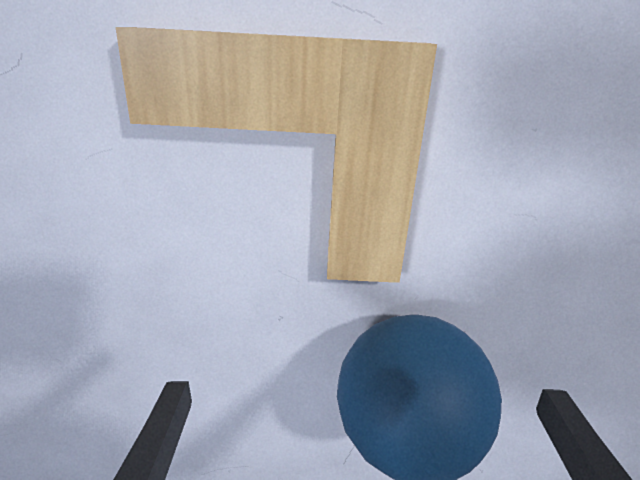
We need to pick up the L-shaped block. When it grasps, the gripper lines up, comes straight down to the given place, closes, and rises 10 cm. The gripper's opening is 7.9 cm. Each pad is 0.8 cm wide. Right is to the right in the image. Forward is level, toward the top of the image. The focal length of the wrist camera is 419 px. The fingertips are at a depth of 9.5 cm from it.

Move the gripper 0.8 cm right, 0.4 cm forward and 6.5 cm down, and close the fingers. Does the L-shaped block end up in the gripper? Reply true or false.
false

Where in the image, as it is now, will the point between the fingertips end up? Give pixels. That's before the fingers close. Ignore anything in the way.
(372, 247)

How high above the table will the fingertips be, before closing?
1.4 cm
